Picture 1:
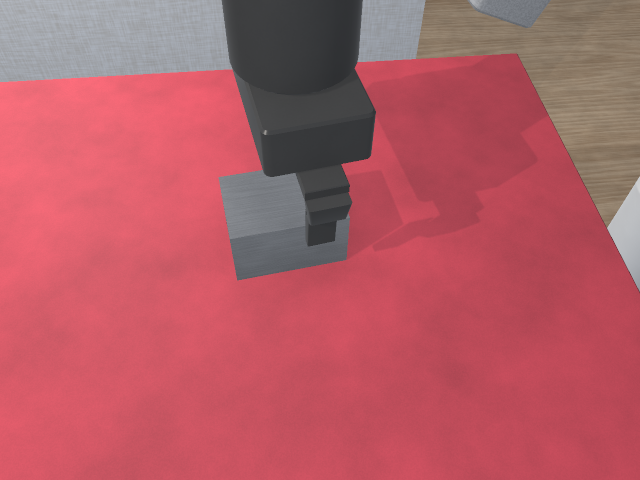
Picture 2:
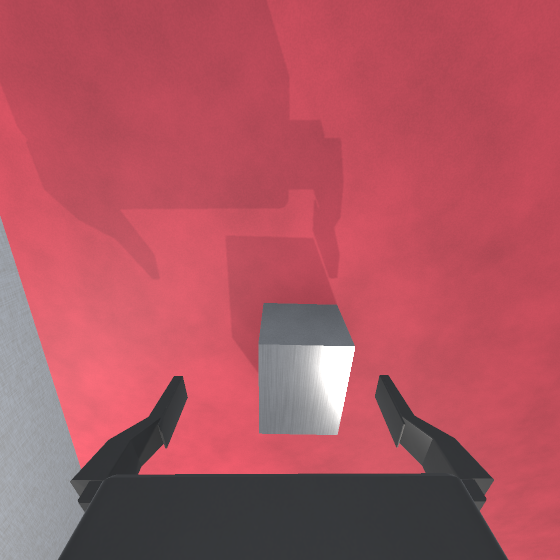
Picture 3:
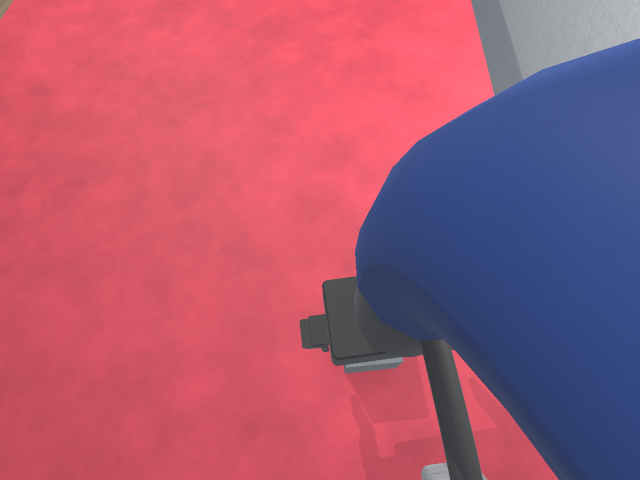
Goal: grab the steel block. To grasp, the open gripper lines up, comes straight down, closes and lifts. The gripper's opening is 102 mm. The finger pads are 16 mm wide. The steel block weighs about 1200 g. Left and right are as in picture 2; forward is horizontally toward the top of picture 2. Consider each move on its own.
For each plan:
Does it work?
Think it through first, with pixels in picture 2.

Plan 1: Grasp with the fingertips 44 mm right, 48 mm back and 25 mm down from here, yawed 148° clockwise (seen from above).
Open fingertips: (281, 431) and (411, 378)
Their height above the table: 23 mm
Way in: clear.
The fingers overlap it by 20 mm from their tips.
They meet a corner or a slope.
That's too steep for friction to hold.
Answer: No.

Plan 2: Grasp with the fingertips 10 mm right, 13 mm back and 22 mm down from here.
Open fingertips: (216, 373) and (375, 372)
Their height above the table: 25 mm
Way in: clear.
The fingers overlap it by 17 mm from their tips.
Width at the pads: 49 mm
Once gripped, the pads press on it head-on.
Weight: about 1200 g
Center of mass: (299, 367), 2 mm horizontally from the middle of where it's gripped
The pads can hold that.
Answer: Yes.
